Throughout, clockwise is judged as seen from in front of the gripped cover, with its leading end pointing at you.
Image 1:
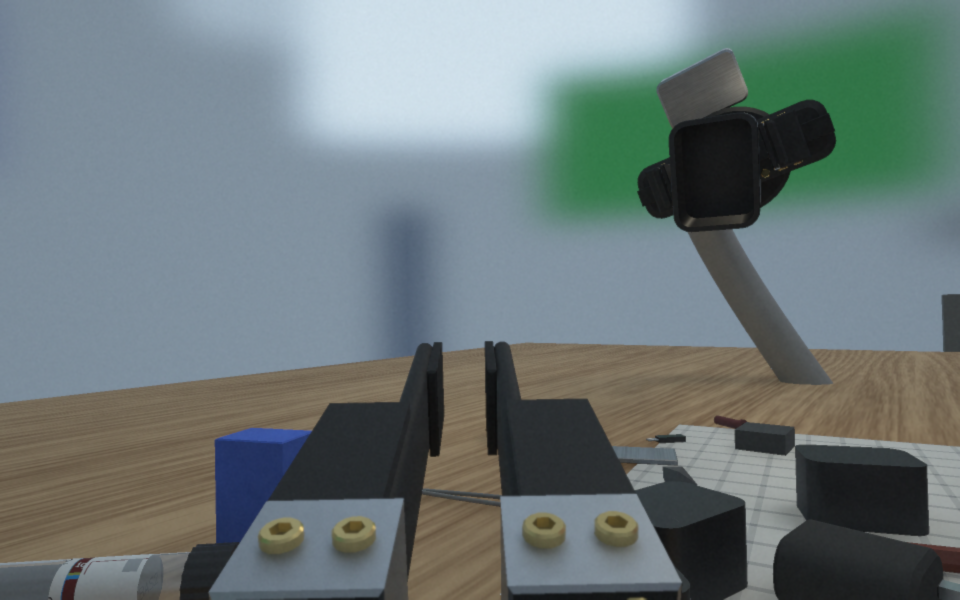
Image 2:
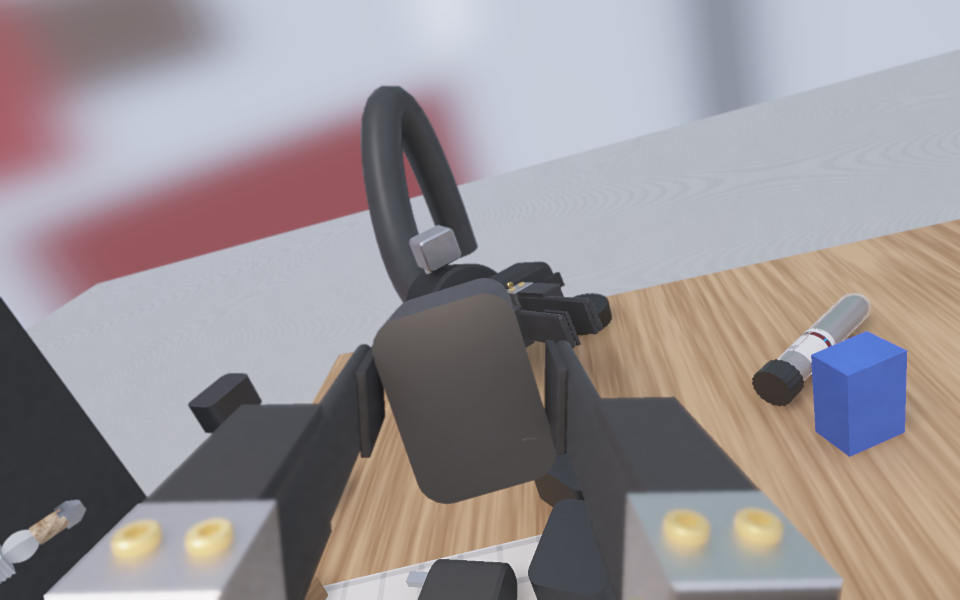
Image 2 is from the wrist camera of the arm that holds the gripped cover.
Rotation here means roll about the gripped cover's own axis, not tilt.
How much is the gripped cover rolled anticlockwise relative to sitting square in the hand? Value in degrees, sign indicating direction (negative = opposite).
-16

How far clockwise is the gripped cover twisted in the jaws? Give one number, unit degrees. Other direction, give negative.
+16

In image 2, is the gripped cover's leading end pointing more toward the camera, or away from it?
away
